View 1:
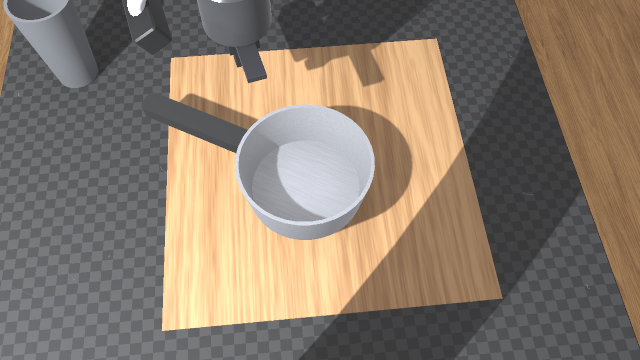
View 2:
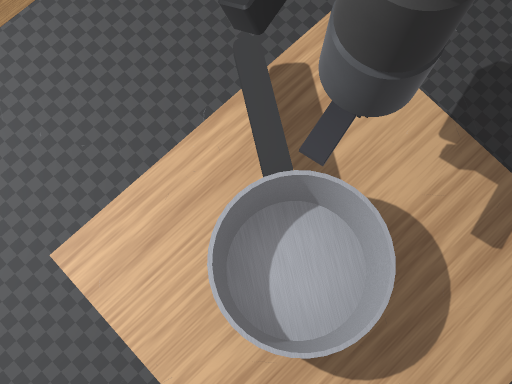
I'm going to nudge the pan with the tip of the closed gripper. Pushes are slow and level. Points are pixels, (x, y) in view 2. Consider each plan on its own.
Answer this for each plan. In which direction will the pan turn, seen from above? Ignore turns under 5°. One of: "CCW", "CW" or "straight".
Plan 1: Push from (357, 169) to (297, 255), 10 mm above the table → straight
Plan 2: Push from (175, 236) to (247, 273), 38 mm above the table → CCW
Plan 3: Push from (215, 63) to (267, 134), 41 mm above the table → CW
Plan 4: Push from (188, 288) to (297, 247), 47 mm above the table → straight
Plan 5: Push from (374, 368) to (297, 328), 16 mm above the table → CW
